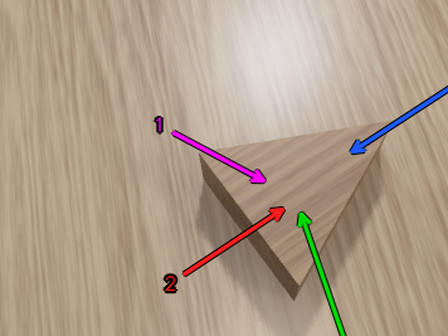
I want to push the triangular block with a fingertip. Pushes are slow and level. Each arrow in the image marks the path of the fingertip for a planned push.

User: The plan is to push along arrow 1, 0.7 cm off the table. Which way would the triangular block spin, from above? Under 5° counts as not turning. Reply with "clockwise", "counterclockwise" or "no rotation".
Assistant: counterclockwise
